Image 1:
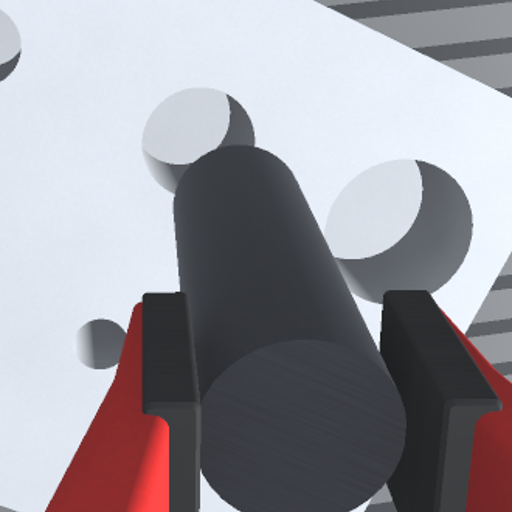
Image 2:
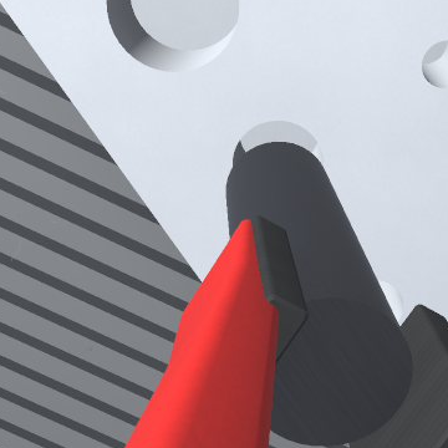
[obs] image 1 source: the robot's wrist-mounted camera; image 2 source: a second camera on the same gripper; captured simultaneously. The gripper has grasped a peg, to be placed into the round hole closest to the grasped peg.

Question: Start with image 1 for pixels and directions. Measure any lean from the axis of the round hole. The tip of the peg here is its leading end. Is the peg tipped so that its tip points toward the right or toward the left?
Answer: Its tip points toward the right.
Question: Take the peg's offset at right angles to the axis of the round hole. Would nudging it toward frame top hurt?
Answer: No
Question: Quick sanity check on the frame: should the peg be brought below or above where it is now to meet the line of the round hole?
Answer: Above
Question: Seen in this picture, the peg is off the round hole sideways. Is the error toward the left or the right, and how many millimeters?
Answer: Toward the right, 3 mm
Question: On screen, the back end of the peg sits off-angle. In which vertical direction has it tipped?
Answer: Down
